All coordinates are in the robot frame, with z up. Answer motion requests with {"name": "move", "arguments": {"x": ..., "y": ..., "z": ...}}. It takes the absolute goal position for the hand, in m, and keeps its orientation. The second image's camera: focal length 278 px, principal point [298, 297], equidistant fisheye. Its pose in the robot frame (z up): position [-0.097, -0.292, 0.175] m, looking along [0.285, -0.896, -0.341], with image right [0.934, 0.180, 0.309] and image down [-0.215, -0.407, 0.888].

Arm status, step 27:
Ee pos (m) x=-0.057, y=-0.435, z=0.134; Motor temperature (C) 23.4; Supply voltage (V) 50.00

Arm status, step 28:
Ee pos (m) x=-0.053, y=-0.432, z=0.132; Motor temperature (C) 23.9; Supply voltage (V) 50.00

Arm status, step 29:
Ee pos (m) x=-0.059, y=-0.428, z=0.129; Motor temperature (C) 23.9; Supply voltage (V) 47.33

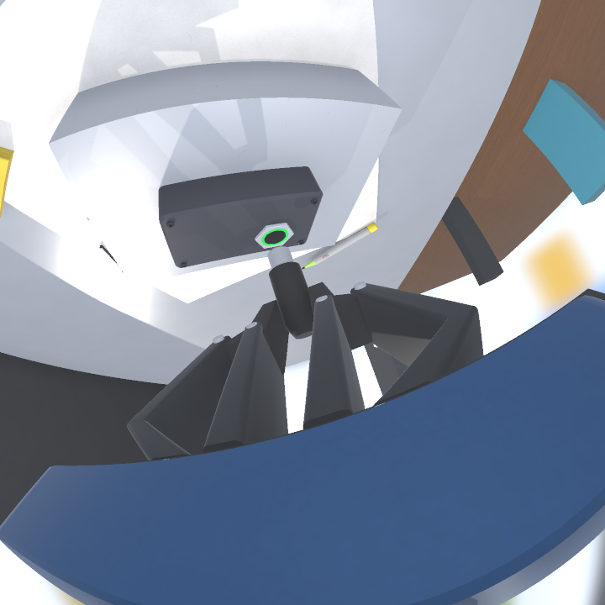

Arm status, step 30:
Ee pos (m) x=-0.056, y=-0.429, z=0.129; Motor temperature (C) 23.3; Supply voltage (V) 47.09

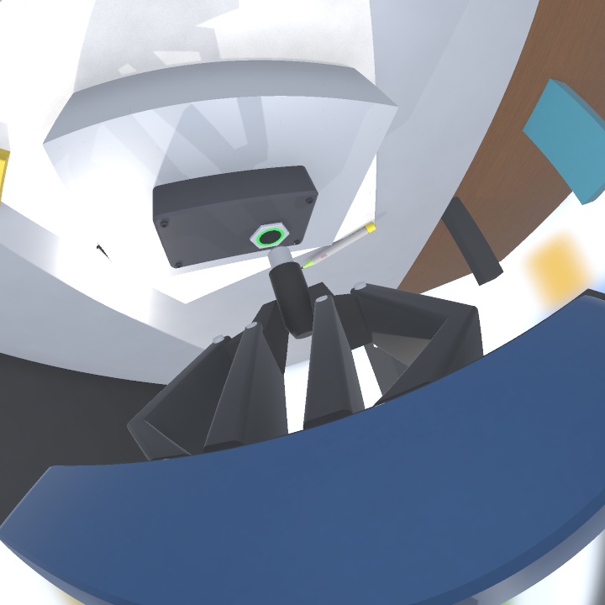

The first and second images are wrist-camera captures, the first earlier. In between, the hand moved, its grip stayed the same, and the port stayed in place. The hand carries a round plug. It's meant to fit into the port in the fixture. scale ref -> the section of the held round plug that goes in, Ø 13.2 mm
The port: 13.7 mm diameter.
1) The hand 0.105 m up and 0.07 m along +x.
{"name": "move", "arguments": {"x": 0.014, "y": -0.429, "z": 0.234}}

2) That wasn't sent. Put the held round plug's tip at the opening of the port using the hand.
{"name": "move", "arguments": {"x": -0.057, "y": -0.430, "z": 0.119}}
